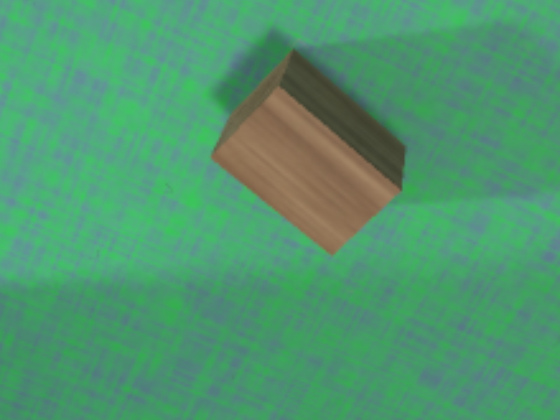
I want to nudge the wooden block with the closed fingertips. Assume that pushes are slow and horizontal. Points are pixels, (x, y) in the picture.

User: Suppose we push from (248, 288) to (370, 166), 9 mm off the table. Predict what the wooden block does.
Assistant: It slides, and turns counterclockwise by about 45° (seen from above).
